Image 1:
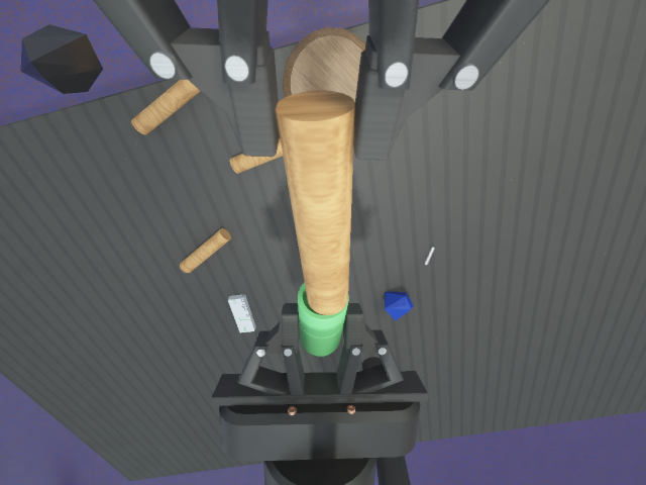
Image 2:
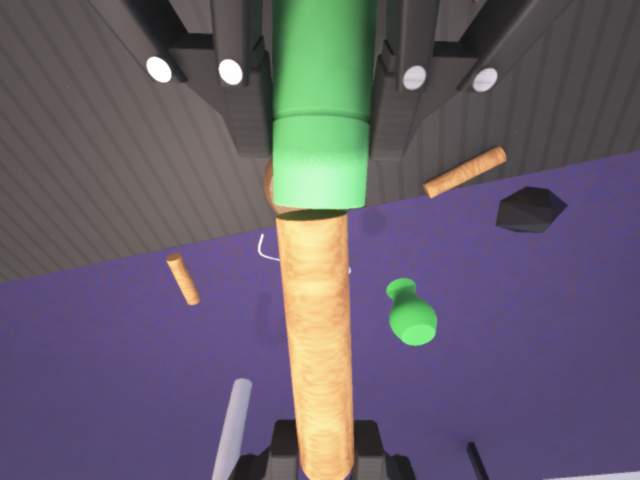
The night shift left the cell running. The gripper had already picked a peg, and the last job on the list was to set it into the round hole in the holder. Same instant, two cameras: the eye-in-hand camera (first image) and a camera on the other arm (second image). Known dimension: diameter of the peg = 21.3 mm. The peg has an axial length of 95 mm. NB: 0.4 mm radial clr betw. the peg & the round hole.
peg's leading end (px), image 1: [327, 296]
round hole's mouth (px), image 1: [323, 295]
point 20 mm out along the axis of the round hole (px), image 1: [324, 274]
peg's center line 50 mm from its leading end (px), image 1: [323, 226]
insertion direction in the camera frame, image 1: [-0.04, 0.66, 0.75]
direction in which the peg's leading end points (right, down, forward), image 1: [0.05, 0.68, 0.73]
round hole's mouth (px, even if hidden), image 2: [319, 203]
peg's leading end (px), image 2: [311, 214]
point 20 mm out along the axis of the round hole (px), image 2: [317, 266]
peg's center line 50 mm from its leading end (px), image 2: [320, 356]
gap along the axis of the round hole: 3.0 mm
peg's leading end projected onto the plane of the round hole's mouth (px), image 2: [311, 204]
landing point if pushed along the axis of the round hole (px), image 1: [327, 299]
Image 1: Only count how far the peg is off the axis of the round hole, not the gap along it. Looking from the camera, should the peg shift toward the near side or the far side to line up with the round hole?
Far side
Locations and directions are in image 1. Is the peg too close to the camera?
Yes.
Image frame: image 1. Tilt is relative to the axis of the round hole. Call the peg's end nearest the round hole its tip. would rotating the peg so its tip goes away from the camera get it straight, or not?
yes
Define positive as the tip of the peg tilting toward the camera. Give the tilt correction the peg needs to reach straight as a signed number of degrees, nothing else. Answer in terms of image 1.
-2
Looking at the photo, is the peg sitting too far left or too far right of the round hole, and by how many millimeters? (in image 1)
Too far right, 2.4 mm
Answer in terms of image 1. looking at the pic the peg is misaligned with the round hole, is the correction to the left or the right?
to the left
